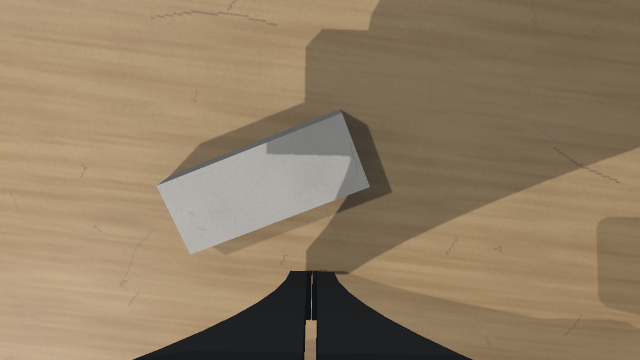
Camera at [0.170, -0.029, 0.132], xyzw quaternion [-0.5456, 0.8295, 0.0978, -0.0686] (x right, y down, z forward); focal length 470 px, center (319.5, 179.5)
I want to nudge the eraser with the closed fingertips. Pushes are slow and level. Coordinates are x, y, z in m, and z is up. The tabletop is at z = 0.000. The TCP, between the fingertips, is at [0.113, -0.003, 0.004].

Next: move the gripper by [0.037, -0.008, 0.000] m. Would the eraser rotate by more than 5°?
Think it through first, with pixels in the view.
The push goes from [311, 281] to [285, 159].
In the view, it goes mostly up.
The center of mass is at [265, 181].
The push's line passes right of the center of mass.
Pushing up, right of the center of mass, turns it counterclockwise.
Answer: Yes.

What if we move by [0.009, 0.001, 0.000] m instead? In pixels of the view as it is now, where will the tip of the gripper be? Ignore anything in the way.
[296, 258]
